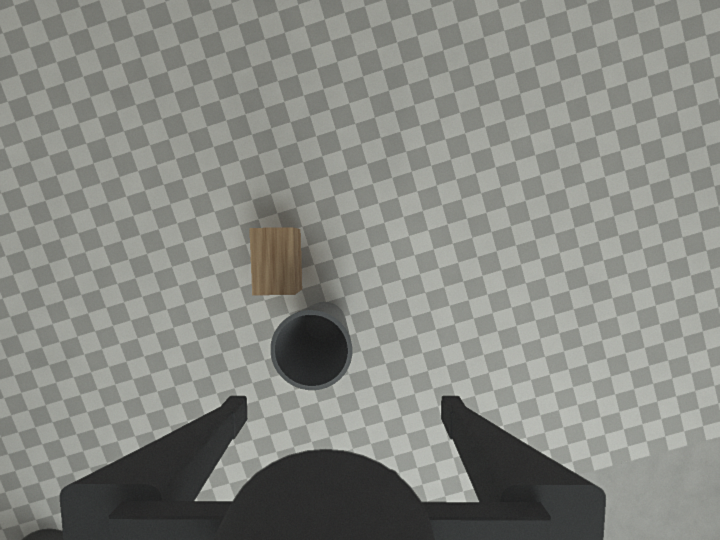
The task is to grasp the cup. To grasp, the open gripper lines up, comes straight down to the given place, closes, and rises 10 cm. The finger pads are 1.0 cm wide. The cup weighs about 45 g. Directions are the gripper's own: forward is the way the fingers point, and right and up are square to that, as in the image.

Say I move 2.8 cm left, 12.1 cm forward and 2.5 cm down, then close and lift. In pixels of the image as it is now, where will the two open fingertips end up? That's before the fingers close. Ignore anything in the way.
[267, 363] and [375, 363]

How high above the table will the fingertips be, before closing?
3.8 cm

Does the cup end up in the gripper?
No

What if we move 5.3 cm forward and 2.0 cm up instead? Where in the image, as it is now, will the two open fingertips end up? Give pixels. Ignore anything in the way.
[275, 337] and [421, 337]

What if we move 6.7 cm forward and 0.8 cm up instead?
[282, 347] and [417, 347]

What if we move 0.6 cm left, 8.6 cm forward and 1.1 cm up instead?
[280, 336] and [405, 335]

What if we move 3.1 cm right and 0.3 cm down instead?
[309, 414] and [503, 414]
